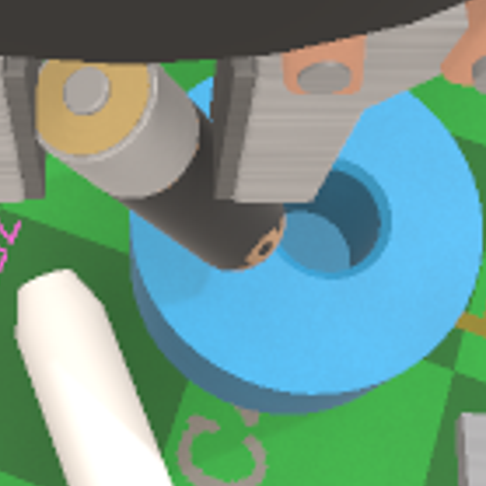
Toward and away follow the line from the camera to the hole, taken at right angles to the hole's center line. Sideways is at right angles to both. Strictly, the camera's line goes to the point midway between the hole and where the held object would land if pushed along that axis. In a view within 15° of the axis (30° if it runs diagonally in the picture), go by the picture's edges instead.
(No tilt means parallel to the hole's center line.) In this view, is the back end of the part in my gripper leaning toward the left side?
Yes
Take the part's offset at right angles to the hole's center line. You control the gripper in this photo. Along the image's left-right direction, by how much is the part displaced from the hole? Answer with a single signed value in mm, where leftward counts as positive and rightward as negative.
+11.3 mm
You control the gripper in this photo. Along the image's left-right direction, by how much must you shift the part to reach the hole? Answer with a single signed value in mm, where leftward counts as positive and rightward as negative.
-11.3 mm
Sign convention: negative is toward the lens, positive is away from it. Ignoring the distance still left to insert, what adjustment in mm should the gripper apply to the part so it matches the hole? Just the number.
8.7
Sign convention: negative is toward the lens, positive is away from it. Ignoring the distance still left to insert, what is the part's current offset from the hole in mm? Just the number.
-8.7
